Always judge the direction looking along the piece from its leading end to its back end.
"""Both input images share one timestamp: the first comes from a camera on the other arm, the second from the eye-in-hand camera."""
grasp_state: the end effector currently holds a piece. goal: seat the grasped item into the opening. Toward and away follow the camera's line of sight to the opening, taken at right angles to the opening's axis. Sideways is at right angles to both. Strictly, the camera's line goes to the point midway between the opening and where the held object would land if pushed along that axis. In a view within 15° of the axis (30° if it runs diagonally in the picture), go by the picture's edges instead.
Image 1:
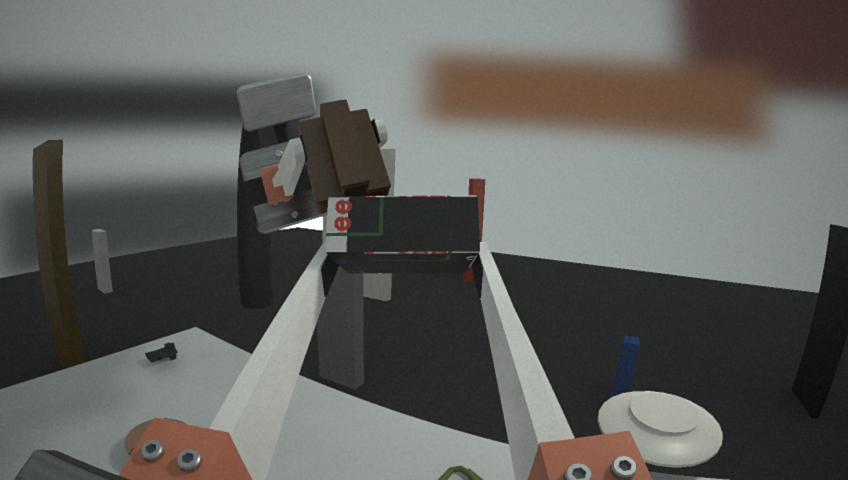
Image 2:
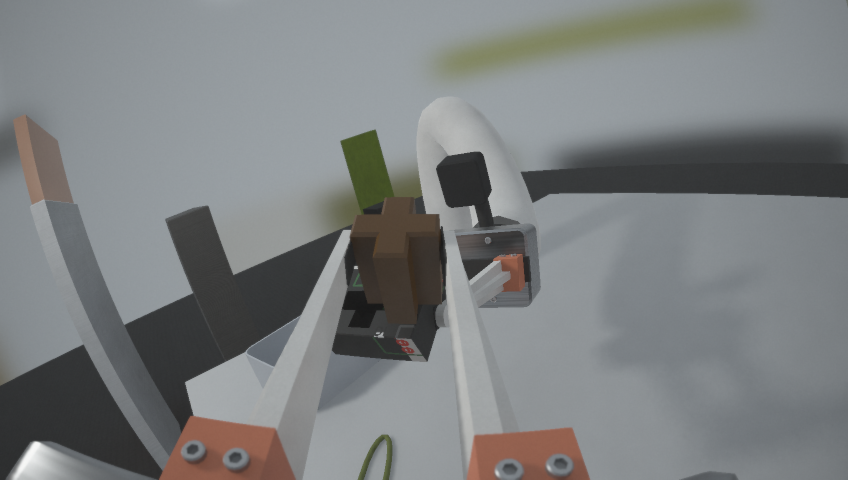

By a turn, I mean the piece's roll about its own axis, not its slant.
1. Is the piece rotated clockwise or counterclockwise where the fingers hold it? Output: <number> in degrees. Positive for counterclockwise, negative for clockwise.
+4
